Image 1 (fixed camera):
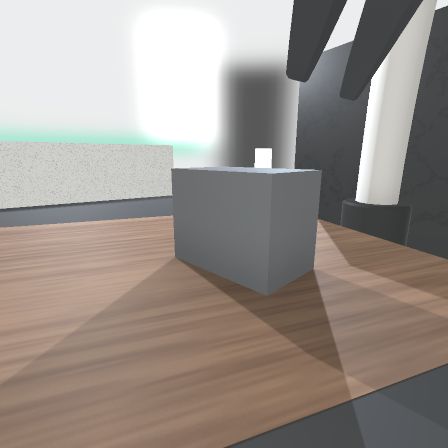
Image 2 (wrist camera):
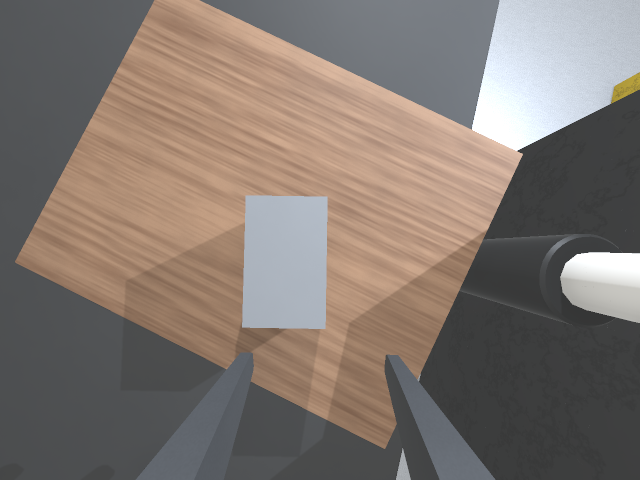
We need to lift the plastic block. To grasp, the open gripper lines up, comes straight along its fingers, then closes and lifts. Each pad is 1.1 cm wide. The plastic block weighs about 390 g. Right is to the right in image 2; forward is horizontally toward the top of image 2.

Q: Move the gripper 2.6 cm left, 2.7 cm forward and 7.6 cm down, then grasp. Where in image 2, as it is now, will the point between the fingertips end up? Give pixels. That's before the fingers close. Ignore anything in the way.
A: (288, 286)

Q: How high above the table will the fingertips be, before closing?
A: 4.9 cm

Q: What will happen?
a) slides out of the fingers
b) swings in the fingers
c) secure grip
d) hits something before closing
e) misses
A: c

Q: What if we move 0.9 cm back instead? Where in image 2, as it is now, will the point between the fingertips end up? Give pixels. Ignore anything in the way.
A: (319, 378)

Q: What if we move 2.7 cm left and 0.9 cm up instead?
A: (262, 368)
